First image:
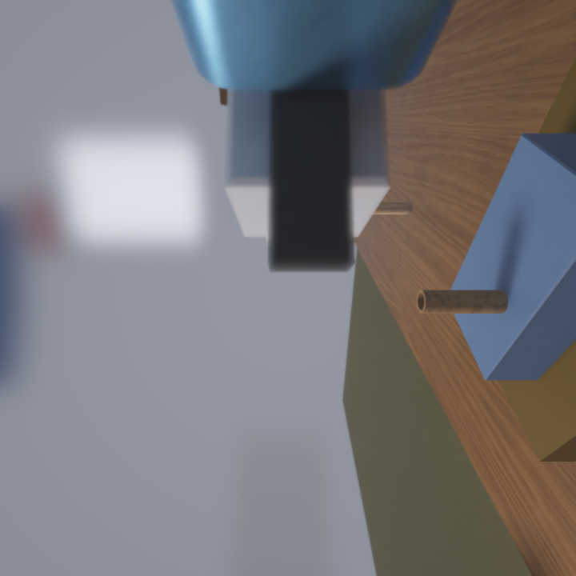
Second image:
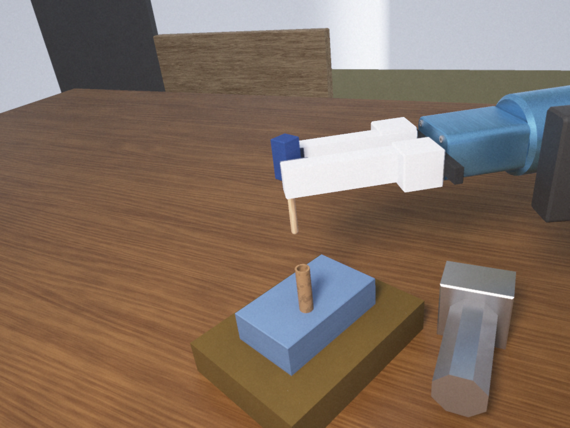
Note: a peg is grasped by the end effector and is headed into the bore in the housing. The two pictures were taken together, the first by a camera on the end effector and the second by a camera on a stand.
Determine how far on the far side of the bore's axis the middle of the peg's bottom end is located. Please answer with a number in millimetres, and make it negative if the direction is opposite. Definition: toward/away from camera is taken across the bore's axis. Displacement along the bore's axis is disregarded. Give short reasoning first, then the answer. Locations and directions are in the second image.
The second image: tip at [295, 233], bore at [302, 268]
The first image: tip at [412, 208], bore at [420, 301]
Let g be the gap along the axis, d the offset away from the second image's camera, and s the offset to the right in the second image
s ≈ -2.3 mm
In the second image it looks 25.1 mm out along the axis: 0.81 g + 0.58 d = 25.1
In the first image it looks -40.5 mm across the axis (down is positive): -1.0 d - 0.02 s = -40.5
Solving: g = 2.0 mm, d = 40.5 mm
=> 40.5
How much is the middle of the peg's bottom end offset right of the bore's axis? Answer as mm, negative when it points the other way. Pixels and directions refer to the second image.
-2.3
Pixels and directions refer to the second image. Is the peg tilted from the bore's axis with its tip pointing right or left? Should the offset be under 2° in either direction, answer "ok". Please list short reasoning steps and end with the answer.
Tip at [295, 233]
50 mm back along its center line: [288, 170]
If it were straight, that would be at [288, 170]
The difference has a component of 0.0 px left
At about 1.49 px/mm, that's 0.0 / 1.49 = 0.0 mm
Its tail end leans asin(0.0 / 50) = 0° that way
=> ok
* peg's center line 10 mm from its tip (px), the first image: [389, 208]
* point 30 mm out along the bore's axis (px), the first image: [349, 301]
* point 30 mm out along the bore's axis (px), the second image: [298, 228]
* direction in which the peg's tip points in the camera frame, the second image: [0.10, 0.87, 0.48]
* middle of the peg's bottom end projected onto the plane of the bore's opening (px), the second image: [295, 236]
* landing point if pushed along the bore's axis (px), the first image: [416, 208]
